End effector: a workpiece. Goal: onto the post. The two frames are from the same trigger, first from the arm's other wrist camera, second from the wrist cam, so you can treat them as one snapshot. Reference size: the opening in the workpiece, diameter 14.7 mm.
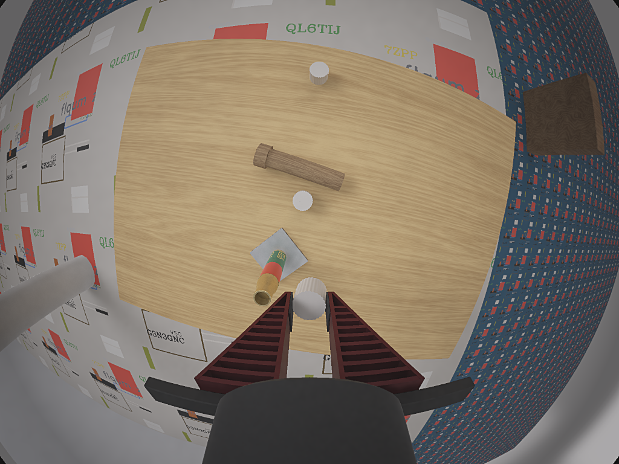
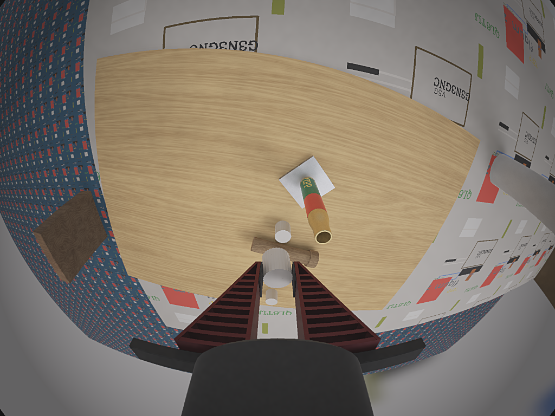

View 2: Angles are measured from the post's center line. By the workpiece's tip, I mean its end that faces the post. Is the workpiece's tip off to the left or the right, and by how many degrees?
The left, 4.8°

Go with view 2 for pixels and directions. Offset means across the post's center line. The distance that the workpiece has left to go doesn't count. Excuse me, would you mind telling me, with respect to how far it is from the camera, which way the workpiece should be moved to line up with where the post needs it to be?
Nearer the camera

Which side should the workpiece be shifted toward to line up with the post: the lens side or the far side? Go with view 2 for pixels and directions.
the lens side

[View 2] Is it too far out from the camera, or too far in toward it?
Too far out from the camera, 5.4 mm.

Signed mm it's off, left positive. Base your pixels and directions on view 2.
35.9 mm
